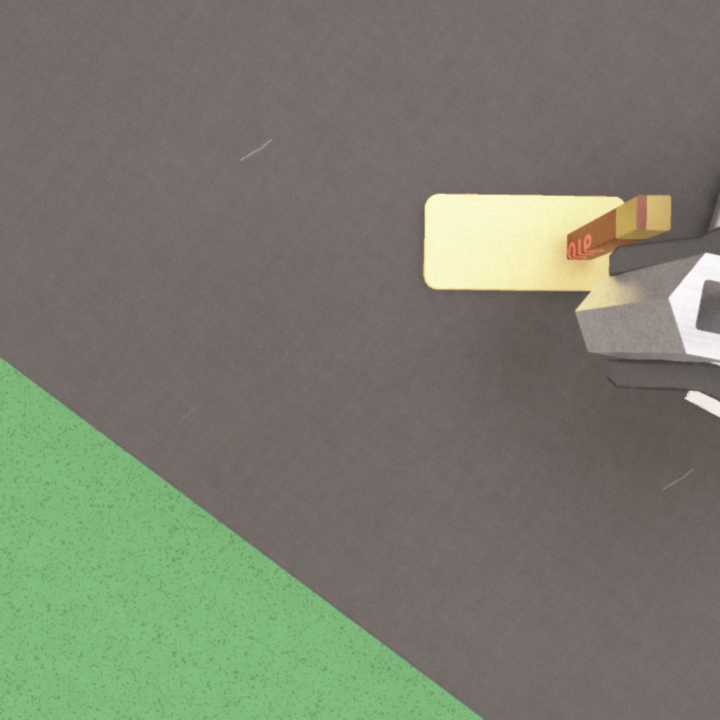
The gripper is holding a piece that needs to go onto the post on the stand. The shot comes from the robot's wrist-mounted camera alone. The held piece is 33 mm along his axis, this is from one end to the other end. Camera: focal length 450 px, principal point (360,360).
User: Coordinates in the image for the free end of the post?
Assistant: (653,212)

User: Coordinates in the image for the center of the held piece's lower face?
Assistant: (614,319)

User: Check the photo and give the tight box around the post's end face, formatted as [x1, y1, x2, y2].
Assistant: [636, 195, 671, 230]

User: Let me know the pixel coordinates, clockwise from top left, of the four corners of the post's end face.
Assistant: (636,195), (671,195), (670,230), (636,229)

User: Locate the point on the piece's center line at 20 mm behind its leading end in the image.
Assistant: (672,313)

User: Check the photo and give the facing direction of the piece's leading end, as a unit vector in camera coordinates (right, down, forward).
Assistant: [-0.07, -0.03, 1.00]

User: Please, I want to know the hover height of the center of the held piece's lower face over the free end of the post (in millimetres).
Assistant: 4.5

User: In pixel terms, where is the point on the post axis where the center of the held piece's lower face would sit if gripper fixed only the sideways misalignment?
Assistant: (665,207)

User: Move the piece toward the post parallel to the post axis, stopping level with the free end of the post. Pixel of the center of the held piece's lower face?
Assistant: (604,320)

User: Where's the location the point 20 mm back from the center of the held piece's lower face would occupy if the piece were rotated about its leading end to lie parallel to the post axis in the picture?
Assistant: (667,312)

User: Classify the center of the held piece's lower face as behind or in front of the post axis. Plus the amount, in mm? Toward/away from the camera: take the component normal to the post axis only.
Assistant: 21.4 mm in front

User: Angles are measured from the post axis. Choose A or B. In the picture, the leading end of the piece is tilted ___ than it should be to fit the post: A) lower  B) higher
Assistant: B

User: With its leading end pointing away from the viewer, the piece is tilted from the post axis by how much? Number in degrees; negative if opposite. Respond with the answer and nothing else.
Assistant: -3

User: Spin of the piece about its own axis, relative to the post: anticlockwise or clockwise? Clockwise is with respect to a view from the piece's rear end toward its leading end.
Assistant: clockwise

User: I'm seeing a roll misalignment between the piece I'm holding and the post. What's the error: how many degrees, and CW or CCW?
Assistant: 10° CW

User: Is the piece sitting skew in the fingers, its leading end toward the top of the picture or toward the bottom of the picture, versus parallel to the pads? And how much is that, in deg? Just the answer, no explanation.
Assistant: 1 degree up
